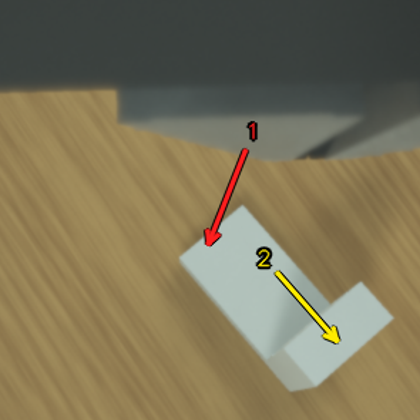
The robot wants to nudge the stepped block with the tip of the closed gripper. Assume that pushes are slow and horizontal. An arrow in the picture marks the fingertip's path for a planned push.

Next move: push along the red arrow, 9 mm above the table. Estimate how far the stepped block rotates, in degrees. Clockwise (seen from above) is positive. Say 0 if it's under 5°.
-19
